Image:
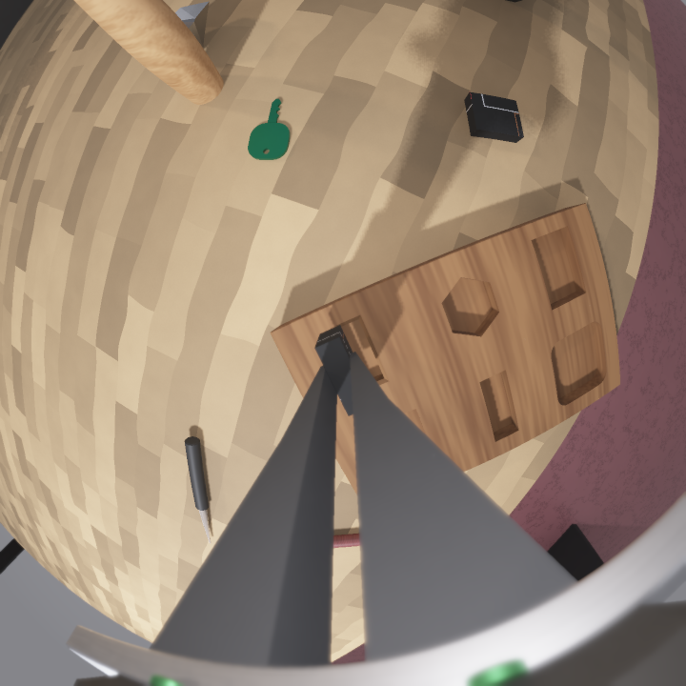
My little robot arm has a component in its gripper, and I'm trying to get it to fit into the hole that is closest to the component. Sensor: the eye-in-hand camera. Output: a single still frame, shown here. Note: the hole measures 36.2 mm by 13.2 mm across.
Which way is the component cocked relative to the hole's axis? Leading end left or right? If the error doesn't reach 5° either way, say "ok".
ok
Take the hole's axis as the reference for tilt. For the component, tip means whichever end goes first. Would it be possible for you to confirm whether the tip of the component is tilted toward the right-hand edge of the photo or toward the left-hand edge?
It is tilted toward the left-hand edge.
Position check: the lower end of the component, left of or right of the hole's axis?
Left
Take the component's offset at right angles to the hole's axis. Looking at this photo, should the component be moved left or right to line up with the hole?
It should be moved right.
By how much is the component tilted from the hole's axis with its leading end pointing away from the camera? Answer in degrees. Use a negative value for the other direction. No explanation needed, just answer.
0
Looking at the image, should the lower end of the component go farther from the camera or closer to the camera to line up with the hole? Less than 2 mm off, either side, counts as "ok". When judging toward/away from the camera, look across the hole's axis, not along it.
ok
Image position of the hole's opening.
(360, 355)
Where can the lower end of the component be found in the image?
(343, 359)
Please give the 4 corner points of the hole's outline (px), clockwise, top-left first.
(335, 329), (358, 319), (384, 379), (362, 388)
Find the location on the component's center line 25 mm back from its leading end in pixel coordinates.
(344, 375)
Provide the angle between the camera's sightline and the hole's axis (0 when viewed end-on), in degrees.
15°
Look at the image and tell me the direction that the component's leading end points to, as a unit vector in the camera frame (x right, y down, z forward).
[0.00, -0.23, 0.97]
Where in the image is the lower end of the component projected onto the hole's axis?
(360, 359)
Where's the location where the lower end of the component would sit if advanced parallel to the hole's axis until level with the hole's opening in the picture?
(344, 355)
